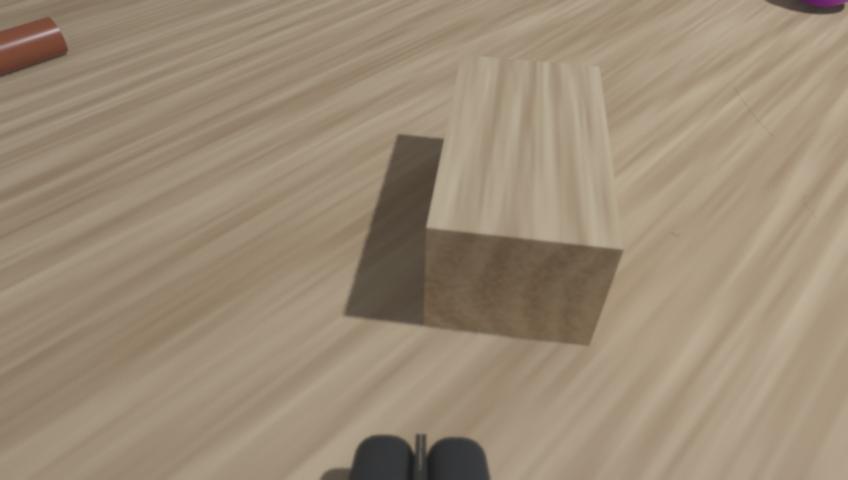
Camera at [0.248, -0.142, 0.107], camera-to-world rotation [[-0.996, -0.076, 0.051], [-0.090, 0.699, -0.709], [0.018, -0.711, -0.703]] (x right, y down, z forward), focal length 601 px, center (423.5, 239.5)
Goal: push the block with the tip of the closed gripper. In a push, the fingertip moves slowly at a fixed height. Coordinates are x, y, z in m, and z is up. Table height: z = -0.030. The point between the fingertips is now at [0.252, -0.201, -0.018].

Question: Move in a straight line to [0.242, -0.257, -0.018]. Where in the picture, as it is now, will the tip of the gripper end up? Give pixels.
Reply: [476, 273]

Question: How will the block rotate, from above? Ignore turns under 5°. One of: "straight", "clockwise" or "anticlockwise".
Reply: straight
